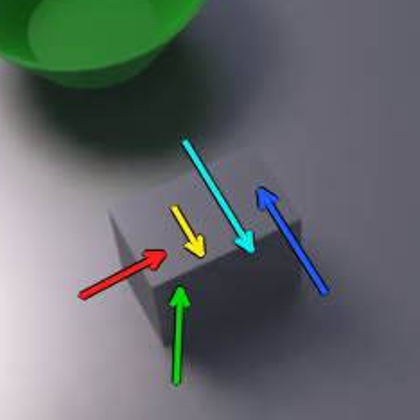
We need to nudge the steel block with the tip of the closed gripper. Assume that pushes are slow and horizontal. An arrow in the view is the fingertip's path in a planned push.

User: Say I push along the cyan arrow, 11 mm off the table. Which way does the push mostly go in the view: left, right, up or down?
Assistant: down

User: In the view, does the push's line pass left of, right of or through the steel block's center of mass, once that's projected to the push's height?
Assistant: Right of it

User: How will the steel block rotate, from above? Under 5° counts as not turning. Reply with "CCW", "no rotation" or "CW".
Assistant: CW
